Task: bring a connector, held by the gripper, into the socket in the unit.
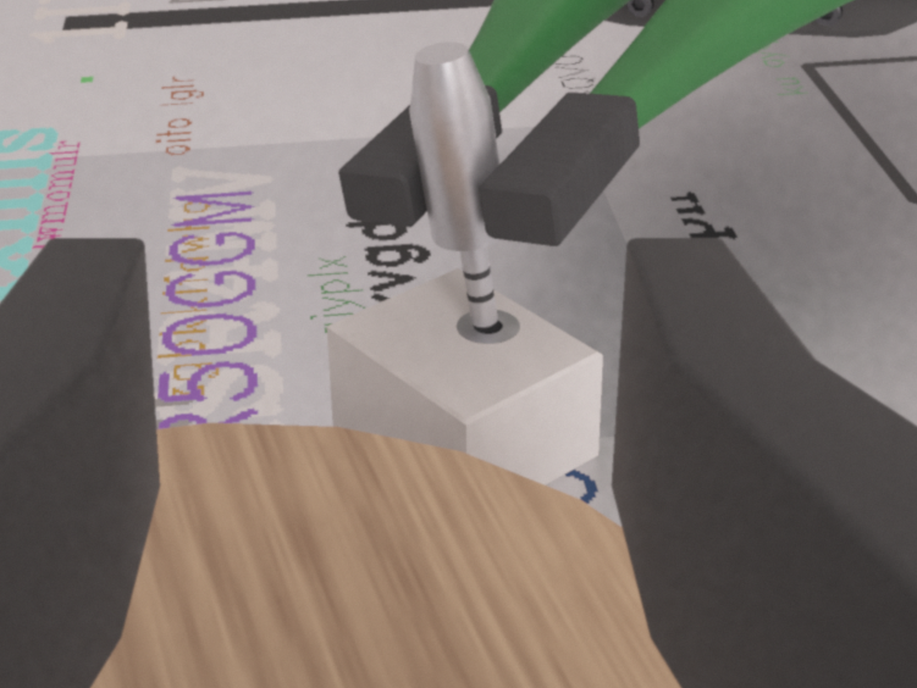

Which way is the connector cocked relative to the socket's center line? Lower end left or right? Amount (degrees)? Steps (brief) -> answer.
Lower end at [485, 322]
30 mm back along its center line: [451, 117]
If it were straight, that would be at [484, 115]
The difference has a component of 33.0 px left
At about 8.24 px/mm, that's 33.0 / 8.24 = 4.0 mm
Its tail end leans asin(4.0 / 30) = 8° that way, so its lower end points right
Answer: Right, 8°
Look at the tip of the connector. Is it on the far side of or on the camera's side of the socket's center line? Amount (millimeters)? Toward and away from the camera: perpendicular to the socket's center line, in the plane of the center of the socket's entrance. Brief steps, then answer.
Lower end at [485, 322], socket at [488, 326]
Gap along the axis ≈ 0.3 mm
Pushed straight in, it lands at [485, 324]
Its miss has a component of 1.5 px away from the camera
Scale that way ≈ 4.18 px/mm
Offset = 1.5 / 4.18 = 0.4 mm
Answer: Far side, 0.4 mm
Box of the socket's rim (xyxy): [473, 318, 502, 334]
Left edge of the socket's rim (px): [473, 326]
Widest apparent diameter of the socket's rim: 30 px
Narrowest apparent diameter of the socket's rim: 16 px
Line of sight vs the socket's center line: 57°
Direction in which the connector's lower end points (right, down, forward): [0.17, 0.86, 0.48]
